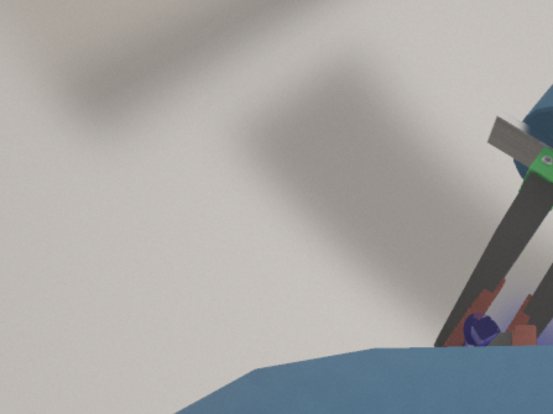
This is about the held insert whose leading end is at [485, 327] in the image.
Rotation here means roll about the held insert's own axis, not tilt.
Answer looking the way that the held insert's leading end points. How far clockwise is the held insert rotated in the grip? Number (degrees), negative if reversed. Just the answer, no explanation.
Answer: -28
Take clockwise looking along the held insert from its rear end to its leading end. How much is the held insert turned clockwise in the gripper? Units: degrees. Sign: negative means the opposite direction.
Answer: -28
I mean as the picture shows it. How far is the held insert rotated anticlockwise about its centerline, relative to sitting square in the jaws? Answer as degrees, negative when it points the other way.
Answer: -28
